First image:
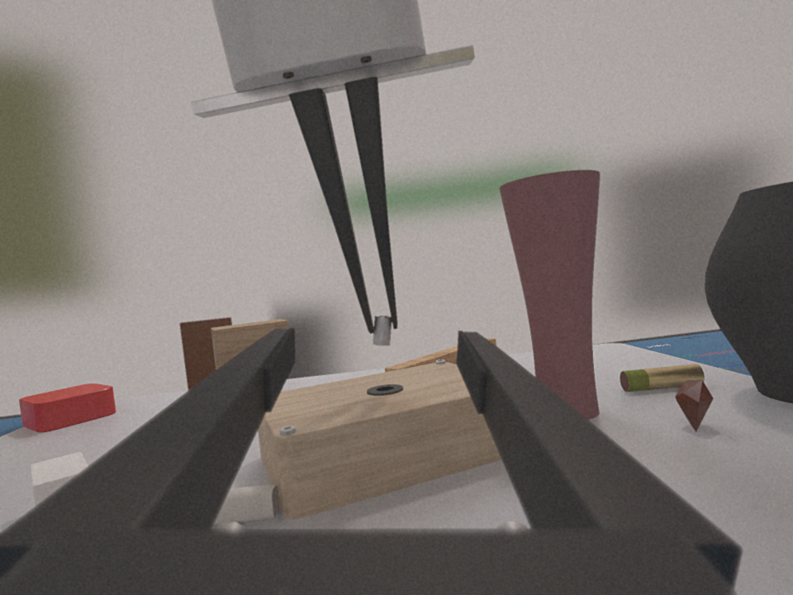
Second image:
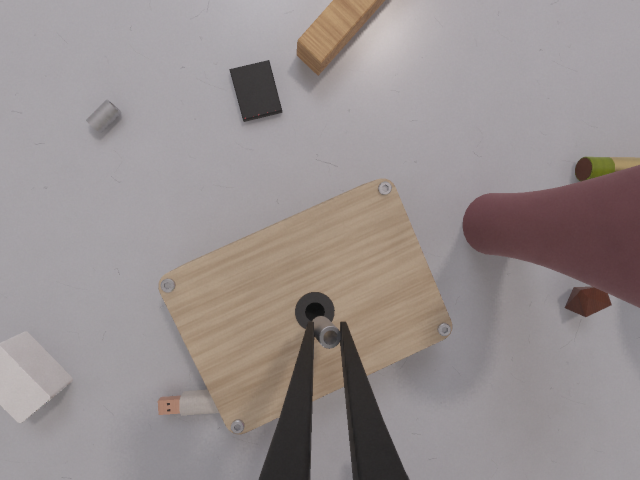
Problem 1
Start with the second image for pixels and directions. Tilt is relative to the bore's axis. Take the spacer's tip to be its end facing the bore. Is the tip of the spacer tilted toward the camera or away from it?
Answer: toward

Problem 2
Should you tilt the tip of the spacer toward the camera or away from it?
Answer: away

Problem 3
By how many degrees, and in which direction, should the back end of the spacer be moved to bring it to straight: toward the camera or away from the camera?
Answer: 3°, toward the camera

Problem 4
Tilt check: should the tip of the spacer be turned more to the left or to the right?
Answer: right

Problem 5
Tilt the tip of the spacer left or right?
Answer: Right

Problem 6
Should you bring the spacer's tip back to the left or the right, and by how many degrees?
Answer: The right, 10°
